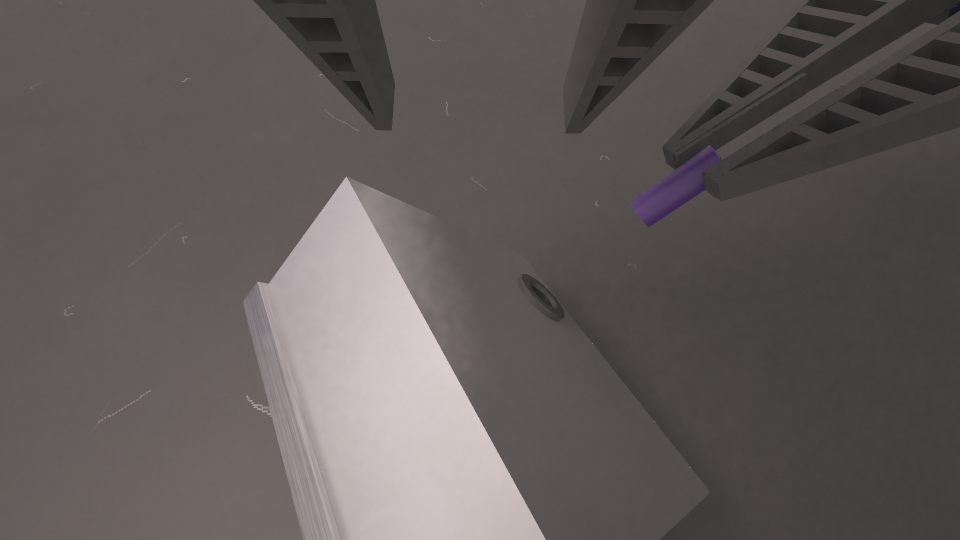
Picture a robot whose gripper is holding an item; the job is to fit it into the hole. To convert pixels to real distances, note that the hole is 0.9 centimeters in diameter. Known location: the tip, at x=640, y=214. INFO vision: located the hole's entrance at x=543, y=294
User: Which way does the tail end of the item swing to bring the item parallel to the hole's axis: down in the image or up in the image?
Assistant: Up

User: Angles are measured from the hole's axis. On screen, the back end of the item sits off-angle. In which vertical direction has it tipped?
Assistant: Down

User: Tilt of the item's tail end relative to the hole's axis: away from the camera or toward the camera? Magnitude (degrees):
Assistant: Toward, 11.3°

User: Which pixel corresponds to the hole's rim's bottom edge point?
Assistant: x=554, y=305

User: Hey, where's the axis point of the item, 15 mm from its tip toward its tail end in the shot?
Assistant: x=692, y=178

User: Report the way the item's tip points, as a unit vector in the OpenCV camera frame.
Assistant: [-0.68, 0.53, 0.51]

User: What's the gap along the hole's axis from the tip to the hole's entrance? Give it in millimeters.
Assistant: 34.8 mm

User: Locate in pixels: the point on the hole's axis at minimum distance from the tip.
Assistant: x=632, y=206

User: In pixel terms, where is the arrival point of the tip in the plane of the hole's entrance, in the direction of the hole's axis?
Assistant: x=548, y=302

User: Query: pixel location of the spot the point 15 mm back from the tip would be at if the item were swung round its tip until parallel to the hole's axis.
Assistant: x=684, y=170

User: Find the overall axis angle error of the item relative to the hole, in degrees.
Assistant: 14.9°
